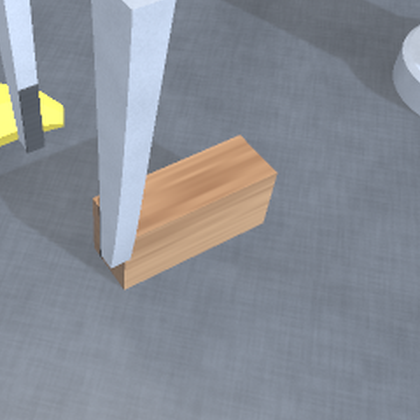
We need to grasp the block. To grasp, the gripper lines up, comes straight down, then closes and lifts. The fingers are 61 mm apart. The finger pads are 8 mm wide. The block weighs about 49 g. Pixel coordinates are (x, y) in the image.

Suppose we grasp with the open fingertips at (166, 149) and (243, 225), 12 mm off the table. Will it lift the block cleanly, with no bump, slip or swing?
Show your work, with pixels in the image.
Way in: clear.
The fingers overlap it by 24 mm from their tips.
Width at the pads: 28 mm
Once gripped, the pads press on it about 5° from head-on.
Weight: about 49 g
Center of mass: (182, 211), 22 mm horizontally from the middle of where it's gripped
The pads can hold that.
Answer: Yes.
